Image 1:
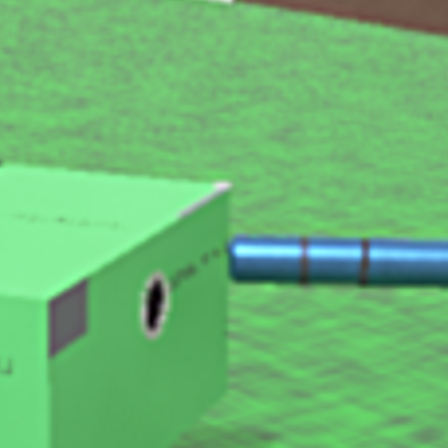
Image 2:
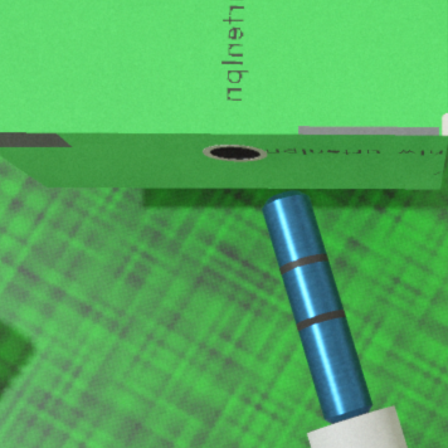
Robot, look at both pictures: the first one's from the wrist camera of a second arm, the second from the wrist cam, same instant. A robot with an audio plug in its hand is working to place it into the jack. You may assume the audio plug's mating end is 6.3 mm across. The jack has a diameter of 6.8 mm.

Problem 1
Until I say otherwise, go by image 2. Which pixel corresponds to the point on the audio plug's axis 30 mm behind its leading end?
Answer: (351, 419)

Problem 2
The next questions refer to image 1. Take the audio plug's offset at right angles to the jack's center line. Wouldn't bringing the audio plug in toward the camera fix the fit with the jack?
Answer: Yes

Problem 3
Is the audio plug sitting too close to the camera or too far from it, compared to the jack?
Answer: Too far

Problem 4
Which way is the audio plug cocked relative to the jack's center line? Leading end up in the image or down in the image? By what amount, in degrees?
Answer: down, 5.0°

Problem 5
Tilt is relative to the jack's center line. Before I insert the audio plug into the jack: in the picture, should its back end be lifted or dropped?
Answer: Dropped

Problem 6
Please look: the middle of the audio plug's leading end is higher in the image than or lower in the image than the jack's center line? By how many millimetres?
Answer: higher, 6.8 mm

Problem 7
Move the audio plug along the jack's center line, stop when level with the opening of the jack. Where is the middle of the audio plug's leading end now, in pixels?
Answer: (175, 253)

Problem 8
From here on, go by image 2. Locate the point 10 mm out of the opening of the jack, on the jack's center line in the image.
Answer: (233, 225)

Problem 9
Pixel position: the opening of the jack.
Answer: (235, 153)

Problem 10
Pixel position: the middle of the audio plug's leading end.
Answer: (283, 196)

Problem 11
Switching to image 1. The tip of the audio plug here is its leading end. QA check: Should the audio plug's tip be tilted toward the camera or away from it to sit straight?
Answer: The tip should be tilted 16.7° away from the camera.

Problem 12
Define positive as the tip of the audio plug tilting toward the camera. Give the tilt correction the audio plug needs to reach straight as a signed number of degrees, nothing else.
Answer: -16.7

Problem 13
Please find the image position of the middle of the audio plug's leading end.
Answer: (228, 259)

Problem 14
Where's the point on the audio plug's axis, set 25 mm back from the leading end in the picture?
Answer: (426, 264)

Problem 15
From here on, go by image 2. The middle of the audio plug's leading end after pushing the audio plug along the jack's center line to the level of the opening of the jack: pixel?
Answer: (284, 143)

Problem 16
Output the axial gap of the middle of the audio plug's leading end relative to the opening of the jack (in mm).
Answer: 7.1 mm

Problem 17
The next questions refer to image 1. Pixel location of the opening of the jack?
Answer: (154, 305)

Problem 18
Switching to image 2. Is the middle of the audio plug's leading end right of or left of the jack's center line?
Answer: right

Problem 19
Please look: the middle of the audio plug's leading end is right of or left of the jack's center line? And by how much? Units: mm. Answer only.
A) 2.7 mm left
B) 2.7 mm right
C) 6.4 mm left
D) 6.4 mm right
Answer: D
